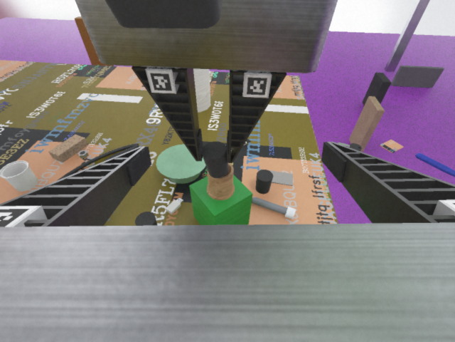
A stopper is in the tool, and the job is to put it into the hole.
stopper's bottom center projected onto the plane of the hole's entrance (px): (218, 173)

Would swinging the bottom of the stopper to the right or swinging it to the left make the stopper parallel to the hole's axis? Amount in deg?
left, 8°

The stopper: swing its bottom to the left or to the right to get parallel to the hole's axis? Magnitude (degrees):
left, 8°
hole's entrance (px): (220, 169)
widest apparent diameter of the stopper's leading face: 20 px
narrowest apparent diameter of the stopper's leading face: 15 px
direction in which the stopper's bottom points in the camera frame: [0.13, 0.64, 0.75]

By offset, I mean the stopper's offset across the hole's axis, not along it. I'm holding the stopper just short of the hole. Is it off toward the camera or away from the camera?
It's off toward the camera.

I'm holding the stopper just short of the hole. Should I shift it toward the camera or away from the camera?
I should shift it away from the camera.

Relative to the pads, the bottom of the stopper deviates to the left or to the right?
right
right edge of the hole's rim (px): (231, 168)
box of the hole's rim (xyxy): [209, 161, 231, 177]
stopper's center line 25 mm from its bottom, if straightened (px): (218, 150)
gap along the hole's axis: 5 mm
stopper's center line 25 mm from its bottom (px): (214, 152)
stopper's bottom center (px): (218, 170)
